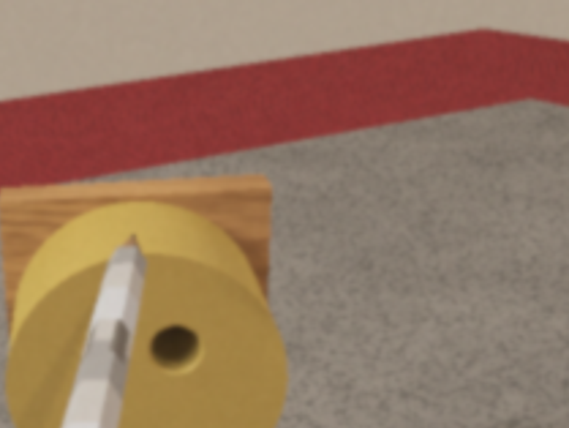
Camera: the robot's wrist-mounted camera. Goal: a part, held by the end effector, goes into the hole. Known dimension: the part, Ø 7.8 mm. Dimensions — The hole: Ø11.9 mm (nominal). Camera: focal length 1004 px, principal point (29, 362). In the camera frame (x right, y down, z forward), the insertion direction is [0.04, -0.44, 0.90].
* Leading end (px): (133, 235)
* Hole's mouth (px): (175, 349)
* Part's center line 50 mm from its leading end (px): (113, 325)
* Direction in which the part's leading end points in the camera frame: [0.16, -0.42, 0.89]
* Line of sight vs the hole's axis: 26 degrees
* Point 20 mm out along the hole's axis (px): (183, 388)
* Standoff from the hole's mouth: 9.6 mm
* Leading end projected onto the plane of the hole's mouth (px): (131, 221)
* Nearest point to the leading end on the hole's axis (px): (179, 367)

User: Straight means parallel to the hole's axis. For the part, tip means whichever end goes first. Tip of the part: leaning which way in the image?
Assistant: Right

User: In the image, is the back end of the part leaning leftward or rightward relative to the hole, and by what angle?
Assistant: Leftward, 7°

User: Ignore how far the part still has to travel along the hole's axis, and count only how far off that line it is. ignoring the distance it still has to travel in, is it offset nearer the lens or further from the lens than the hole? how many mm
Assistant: nearer the lens, 33.8 mm

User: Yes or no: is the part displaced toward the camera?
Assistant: Yes

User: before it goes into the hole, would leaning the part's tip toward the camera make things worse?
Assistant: no
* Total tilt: 7 degrees
